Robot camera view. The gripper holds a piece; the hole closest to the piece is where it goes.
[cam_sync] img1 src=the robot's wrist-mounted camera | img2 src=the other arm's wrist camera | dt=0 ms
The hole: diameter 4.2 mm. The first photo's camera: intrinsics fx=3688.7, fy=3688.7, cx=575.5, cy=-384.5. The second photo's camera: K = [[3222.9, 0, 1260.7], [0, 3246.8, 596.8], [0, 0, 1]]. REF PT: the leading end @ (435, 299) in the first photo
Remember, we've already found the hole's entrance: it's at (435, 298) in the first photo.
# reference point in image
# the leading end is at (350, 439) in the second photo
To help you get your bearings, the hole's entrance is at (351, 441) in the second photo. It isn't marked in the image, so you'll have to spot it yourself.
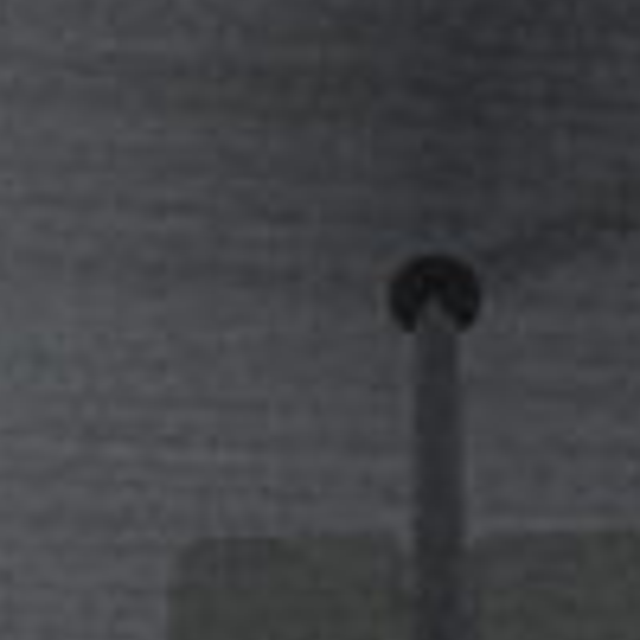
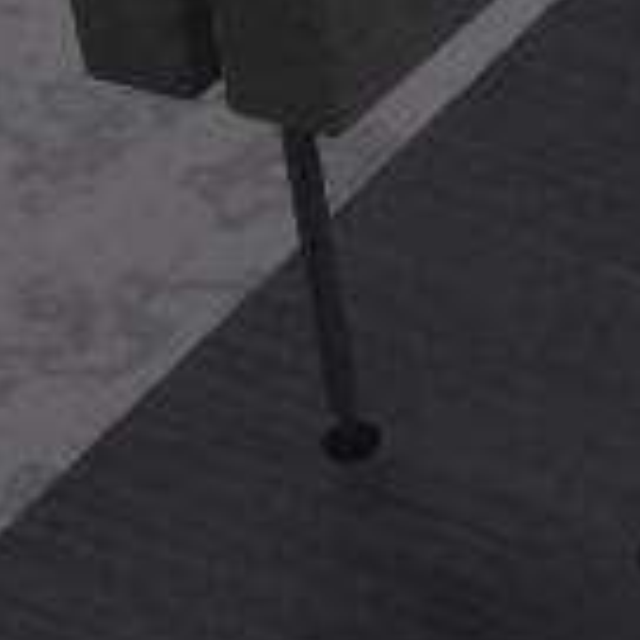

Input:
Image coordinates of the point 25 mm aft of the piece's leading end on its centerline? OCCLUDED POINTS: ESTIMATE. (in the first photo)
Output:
(439, 631)
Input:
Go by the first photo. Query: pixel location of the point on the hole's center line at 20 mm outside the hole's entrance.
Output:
(426, 505)
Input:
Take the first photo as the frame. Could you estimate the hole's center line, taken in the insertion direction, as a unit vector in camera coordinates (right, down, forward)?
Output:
[-0.02, -0.22, 0.98]
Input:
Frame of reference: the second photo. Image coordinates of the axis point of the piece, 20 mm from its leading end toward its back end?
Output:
(308, 194)
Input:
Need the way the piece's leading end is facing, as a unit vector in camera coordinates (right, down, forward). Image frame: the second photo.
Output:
[-0.04, 0.77, 0.64]
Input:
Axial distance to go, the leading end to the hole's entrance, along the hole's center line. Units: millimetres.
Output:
0 mm
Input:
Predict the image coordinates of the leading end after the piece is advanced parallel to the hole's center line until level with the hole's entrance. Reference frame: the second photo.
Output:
(351, 441)
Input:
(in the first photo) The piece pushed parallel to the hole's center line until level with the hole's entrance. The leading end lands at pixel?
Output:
(435, 298)
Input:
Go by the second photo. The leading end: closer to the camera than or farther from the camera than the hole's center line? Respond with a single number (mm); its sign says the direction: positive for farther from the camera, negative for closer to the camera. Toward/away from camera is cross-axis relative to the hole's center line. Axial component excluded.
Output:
0
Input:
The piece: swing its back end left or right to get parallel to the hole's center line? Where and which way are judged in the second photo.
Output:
Left
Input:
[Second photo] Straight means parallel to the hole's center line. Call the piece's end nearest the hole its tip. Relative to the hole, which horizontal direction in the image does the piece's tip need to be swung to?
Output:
Right
